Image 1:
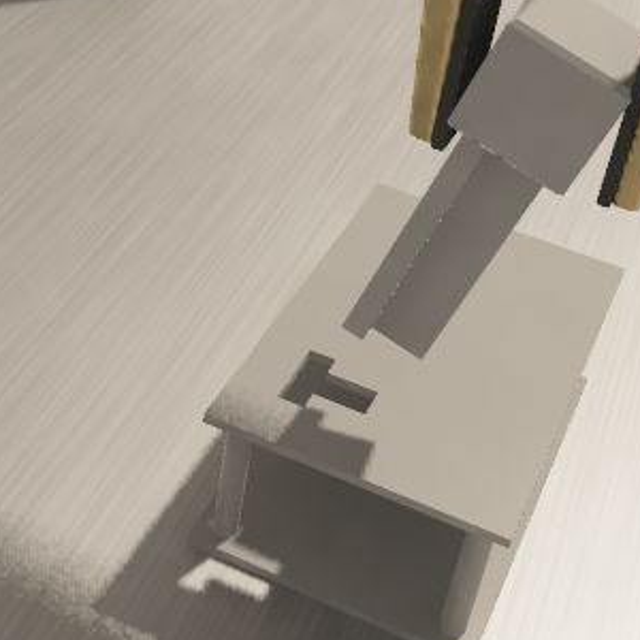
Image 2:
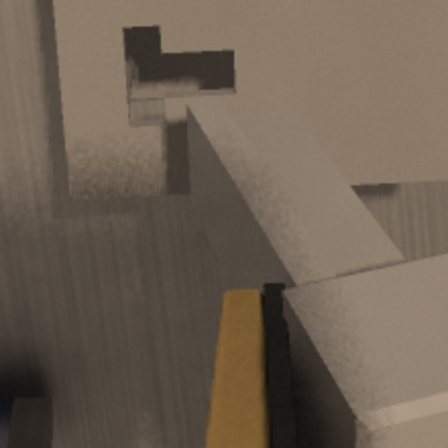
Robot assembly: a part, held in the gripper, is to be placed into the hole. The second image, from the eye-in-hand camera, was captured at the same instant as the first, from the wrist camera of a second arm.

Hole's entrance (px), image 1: (332, 387)
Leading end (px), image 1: (391, 327)
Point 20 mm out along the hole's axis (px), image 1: (350, 303)
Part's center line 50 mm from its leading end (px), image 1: (531, 117)
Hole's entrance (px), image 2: (180, 75)
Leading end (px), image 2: (242, 143)
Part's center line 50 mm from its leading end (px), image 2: (392, 375)
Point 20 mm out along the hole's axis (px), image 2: (176, 143)
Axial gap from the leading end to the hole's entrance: 19 mm
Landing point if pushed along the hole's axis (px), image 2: (240, 78)
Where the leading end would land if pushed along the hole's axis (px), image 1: (373, 408)
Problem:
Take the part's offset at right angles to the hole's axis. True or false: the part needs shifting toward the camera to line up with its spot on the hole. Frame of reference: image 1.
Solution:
False
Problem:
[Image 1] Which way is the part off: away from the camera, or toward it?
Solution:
toward
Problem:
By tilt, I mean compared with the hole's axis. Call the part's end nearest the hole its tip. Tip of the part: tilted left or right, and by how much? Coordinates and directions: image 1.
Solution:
Left by 16°
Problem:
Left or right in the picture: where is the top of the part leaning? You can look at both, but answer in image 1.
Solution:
Right
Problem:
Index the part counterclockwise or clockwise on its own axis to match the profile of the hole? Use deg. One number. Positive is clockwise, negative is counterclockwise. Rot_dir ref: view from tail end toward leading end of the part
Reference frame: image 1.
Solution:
-1
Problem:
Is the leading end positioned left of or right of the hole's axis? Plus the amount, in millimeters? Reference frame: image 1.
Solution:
Right, 8 mm
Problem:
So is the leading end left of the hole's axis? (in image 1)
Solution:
No
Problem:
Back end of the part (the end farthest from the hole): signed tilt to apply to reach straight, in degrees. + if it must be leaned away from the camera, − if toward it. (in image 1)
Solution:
3°
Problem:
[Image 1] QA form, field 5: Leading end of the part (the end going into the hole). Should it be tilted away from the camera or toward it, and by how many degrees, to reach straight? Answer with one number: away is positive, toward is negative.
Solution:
-3°
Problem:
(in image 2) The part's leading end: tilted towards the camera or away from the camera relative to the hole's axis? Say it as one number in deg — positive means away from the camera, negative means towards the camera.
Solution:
1
